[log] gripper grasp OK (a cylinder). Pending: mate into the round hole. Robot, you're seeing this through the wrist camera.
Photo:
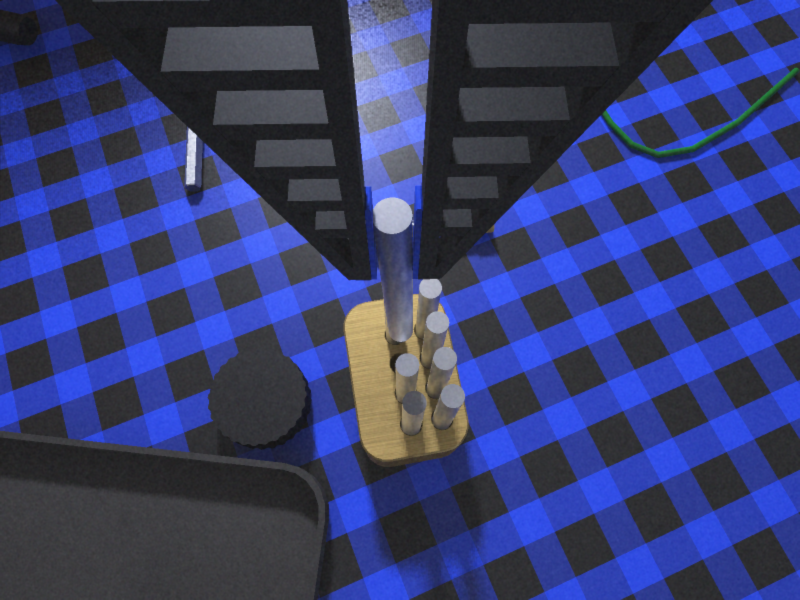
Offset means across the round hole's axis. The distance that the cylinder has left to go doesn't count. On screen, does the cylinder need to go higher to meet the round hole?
Yes
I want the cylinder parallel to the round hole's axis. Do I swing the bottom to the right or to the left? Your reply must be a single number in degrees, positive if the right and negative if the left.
-1
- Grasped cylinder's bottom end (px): (400, 329)
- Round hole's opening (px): (400, 363)
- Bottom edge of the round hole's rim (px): (400, 373)
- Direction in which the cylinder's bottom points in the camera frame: [0.02, 0.34, 0.94]
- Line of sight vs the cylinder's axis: 17°
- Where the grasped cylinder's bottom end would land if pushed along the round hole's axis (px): (400, 373)
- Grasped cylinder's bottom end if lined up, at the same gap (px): (400, 317)
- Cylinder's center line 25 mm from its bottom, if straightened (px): (401, 301)
